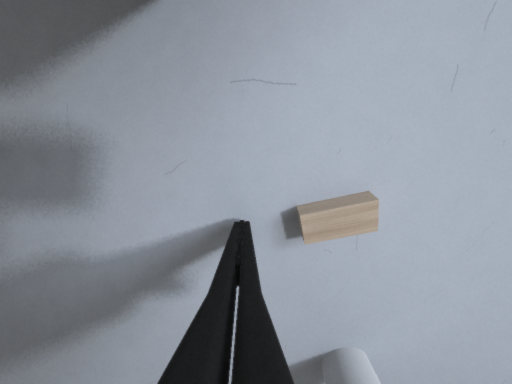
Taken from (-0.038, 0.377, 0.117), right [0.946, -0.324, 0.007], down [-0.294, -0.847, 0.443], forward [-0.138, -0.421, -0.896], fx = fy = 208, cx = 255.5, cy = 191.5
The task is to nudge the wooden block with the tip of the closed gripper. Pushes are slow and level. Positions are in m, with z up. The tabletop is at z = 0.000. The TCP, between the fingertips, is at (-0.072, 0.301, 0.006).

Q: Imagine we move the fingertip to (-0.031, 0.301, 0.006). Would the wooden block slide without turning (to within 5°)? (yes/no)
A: no

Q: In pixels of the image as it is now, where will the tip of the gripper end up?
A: (303, 212)

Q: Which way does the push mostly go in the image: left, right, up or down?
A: right

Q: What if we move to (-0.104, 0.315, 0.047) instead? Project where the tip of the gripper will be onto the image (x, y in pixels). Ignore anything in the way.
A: (164, 277)

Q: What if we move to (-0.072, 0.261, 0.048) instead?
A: (264, 331)
